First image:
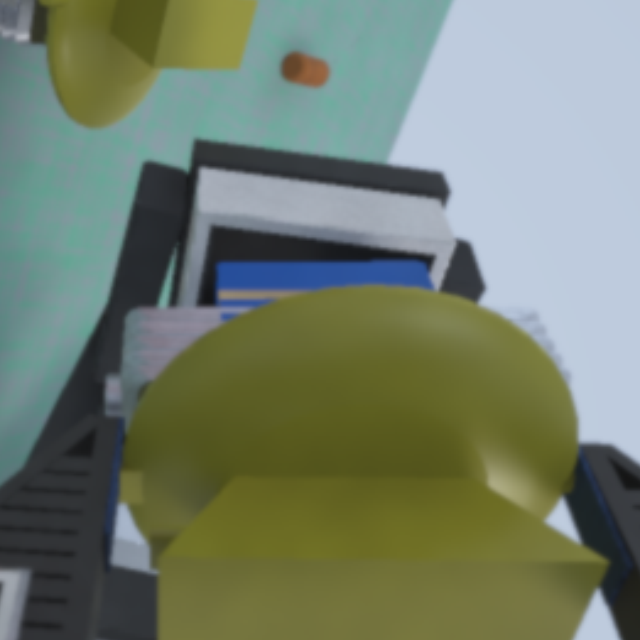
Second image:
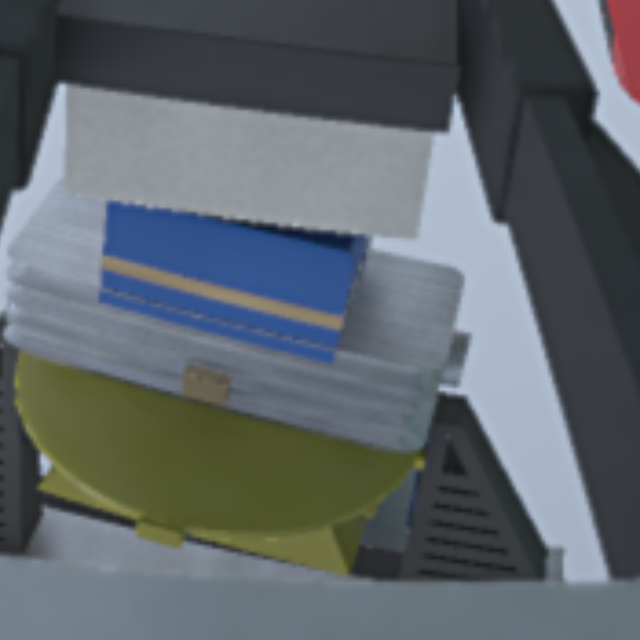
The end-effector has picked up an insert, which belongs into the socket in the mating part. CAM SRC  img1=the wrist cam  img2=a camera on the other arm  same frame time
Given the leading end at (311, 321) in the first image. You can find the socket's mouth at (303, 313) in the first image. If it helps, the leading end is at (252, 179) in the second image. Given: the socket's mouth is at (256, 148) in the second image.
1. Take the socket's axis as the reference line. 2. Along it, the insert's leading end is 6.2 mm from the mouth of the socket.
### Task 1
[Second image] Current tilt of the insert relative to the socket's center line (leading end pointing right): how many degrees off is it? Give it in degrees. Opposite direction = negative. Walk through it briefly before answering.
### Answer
Leading end at (252, 179)
50 mm back along its center line: (212, 456)
If it were straight, that would be at (227, 458)
The difference has a component of 15.1 px left
At about 6.93 px/mm, that's 15.1 / 6.93 = 2.2 mm
Its tail end leans asin(2.2 / 50) = 3° that way, so its leading end points right
Answer: 3
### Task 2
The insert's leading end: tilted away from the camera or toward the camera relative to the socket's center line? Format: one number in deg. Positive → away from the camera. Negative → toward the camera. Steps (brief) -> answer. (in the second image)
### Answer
Leading end at (252, 179)
50 mm back along its center line: (212, 456)
If it were straight, that would be at (227, 458)
The difference has a component of 0.2 px away from the camera
At about 4.7 px/mm, that's 0.2 / 4.7 = 0.0 mm
Its tail end leans asin(0.0 / 50) = 0° that way
Answer: 0
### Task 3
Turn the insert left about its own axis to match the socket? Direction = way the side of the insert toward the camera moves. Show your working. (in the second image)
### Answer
Across its leading end, its midline runs from (142, 151) to (365, 205)
Matched to the socket, that would run from (138, 158) to (367, 197)
So it's rolled about 7° left
Answer: No
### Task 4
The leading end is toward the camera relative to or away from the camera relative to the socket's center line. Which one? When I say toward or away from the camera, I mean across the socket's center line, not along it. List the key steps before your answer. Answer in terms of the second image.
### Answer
The second image: leading end at (252, 179), socket at (256, 148)
The first image: leading end at (311, 321), socket at (303, 313)
Let g be the gap along the axis, d the offset away from the second image's camera, and s the offset to the right in the second image
s ≈ -0.1 mm
In the second image it looks 3.9 mm out along the axis: 0.85 g - 0.53 d = 3.9
In the first image it looks 1.4 mm out along the axis: 0.53 g - 0.78 d - 0.34 s = 1.4
Solving: g = 6.1 mm, d = 2.4 mm
Answer: Away
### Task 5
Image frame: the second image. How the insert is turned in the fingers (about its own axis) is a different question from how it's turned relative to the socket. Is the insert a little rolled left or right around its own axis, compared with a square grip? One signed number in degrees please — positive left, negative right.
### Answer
2
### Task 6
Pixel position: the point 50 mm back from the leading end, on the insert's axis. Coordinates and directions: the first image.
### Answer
(357, 548)
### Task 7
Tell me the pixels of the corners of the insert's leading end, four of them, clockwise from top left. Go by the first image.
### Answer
(221, 262), (416, 261), (393, 375), (216, 375)
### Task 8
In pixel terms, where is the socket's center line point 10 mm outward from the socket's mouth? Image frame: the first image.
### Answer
(307, 347)
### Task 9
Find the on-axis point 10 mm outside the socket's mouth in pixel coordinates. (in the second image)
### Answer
(250, 214)
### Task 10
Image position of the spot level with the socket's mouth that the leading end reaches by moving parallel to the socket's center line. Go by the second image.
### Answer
(256, 138)
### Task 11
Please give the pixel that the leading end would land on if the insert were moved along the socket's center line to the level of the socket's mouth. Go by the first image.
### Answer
(308, 301)
